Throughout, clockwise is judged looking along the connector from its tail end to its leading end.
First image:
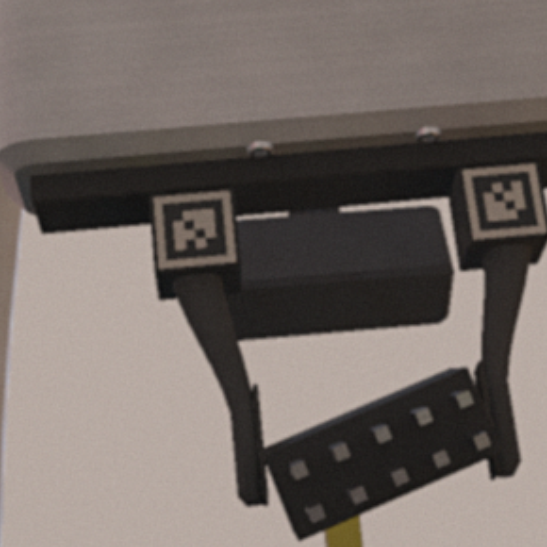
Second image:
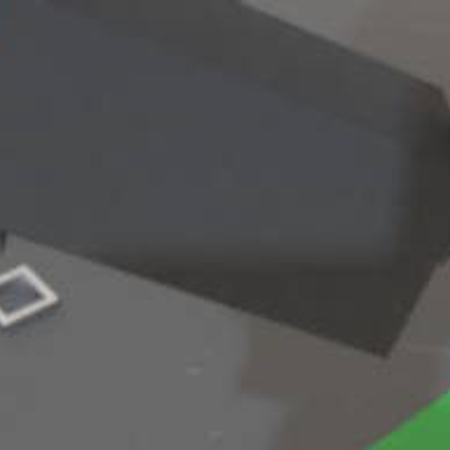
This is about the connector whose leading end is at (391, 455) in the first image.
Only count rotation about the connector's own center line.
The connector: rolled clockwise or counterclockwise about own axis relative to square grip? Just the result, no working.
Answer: clockwise

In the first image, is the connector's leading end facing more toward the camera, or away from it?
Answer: toward

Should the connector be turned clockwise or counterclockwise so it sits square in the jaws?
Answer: counterclockwise
